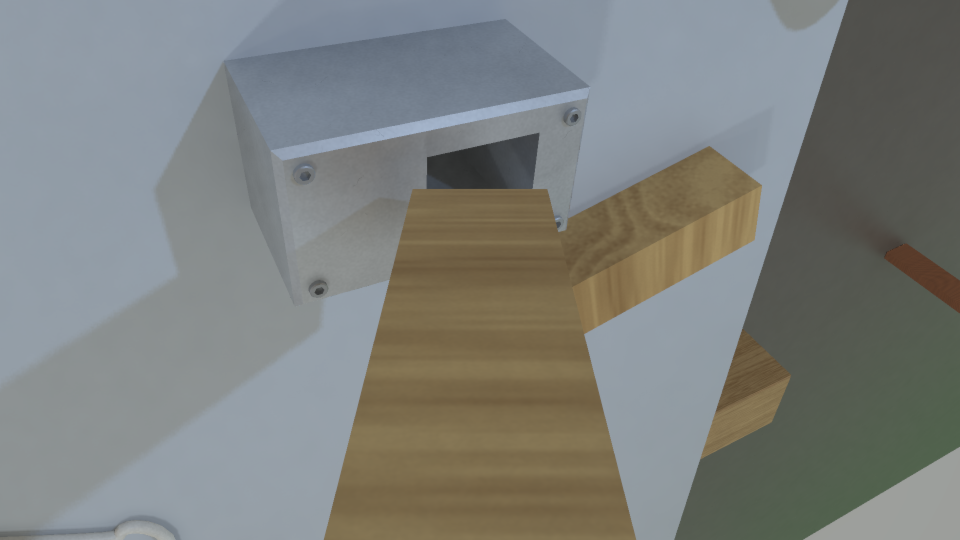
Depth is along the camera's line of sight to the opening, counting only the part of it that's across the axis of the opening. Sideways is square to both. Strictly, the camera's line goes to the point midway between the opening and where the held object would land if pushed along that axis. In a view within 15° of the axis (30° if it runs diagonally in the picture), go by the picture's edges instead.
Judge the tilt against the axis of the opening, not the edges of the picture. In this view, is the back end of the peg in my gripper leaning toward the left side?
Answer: Yes
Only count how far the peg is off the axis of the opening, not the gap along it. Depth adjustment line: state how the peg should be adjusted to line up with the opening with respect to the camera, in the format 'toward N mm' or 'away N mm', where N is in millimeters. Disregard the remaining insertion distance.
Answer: away 5.9 mm
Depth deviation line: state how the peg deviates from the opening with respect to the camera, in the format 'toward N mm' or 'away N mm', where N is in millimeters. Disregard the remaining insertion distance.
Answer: toward 5.9 mm
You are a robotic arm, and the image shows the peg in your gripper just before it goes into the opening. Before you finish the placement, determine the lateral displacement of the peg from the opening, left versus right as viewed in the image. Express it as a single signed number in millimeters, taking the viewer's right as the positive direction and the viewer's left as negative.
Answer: -8.0 mm
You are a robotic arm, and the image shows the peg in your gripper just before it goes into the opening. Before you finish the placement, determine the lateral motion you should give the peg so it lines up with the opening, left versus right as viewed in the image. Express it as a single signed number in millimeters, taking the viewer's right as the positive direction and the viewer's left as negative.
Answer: +8.0 mm
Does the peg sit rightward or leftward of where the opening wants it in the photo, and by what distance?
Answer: Leftward, 8.0 mm
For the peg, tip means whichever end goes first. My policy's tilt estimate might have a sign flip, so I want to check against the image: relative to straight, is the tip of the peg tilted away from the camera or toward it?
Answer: The tip is tilted away from the camera.
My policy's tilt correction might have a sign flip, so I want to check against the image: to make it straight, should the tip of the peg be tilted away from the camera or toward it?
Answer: The tip should be tilted toward the camera.
